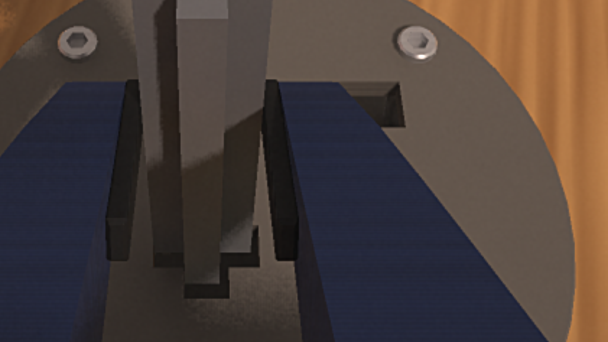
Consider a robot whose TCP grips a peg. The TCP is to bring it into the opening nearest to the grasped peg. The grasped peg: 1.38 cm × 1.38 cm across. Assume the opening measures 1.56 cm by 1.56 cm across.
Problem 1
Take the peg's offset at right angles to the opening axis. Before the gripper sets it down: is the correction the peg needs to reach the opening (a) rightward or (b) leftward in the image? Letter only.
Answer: a
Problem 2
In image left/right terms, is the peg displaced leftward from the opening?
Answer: Yes
